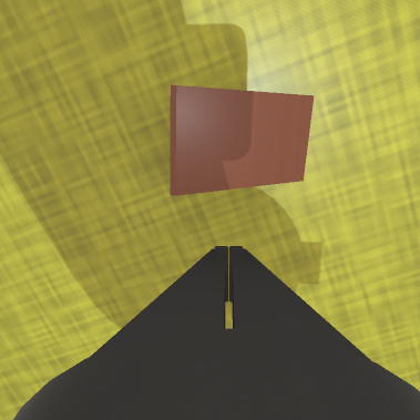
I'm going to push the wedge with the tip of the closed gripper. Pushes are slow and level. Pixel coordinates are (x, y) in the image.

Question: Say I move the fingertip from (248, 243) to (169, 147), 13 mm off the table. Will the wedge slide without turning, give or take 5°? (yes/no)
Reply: no

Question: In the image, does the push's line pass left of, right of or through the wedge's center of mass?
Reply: Left of it

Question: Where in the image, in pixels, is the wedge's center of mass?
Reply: (228, 138)

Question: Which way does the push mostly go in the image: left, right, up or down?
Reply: up
